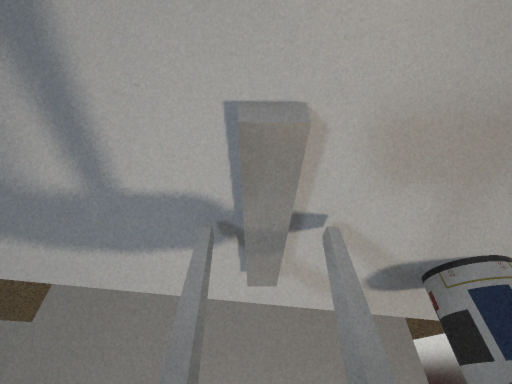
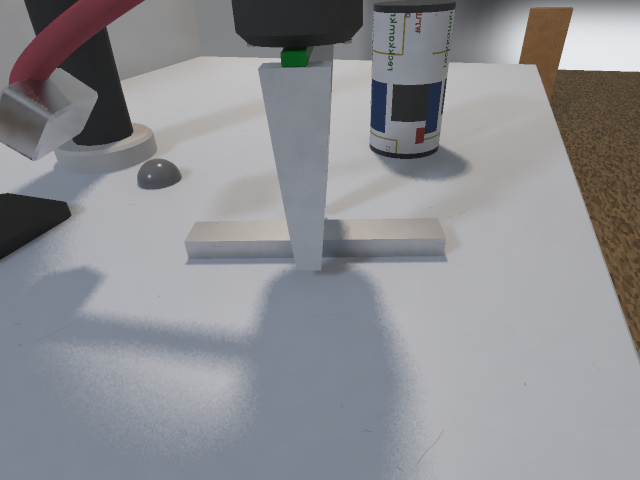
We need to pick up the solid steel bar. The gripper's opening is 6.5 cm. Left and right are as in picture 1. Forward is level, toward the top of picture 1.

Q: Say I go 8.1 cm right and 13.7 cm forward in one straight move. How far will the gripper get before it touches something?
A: About 3.7 cm
